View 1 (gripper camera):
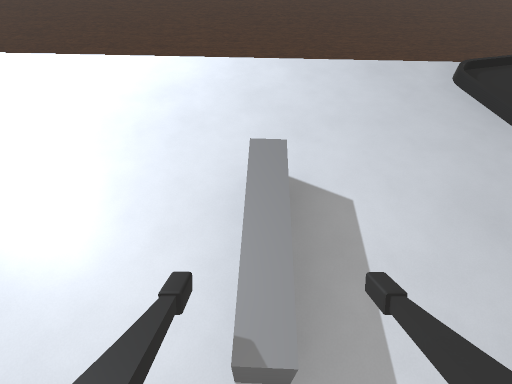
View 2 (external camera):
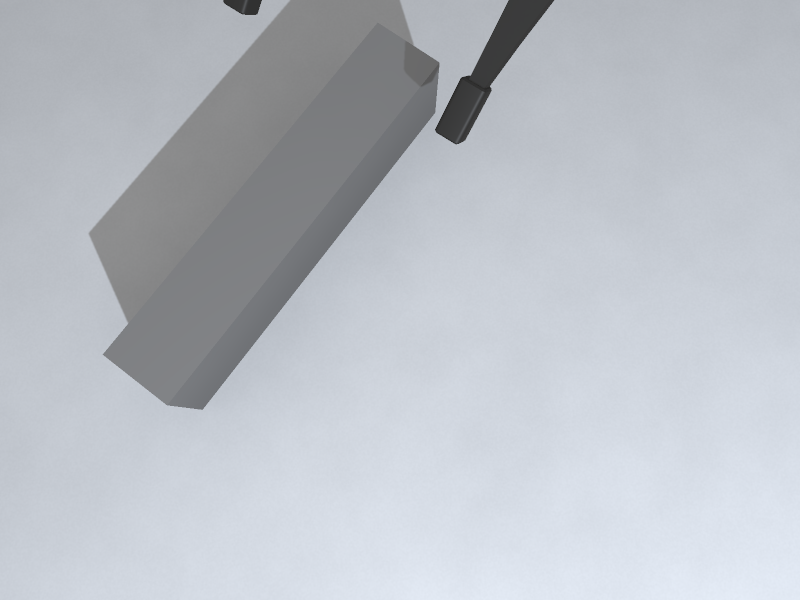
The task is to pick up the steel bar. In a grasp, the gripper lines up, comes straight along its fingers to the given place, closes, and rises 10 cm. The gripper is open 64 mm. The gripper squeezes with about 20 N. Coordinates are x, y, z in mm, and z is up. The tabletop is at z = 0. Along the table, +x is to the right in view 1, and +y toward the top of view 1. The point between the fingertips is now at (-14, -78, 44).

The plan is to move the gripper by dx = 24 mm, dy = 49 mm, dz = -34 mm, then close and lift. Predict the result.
A finger hits the steel bar on the way in.

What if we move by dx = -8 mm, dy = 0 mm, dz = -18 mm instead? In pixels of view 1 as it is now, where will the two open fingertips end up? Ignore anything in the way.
(180, 300) and (333, 300)

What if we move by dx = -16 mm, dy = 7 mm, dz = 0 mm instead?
(153, 263) and (318, 264)

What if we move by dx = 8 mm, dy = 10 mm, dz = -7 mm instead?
(217, 265) and (372, 265)

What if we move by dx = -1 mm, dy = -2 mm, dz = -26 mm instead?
(198, 312) and (346, 312)

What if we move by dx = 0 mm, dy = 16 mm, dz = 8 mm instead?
(195, 232) and (360, 233)

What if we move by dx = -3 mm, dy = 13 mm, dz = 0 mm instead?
(191, 250) and (350, 251)
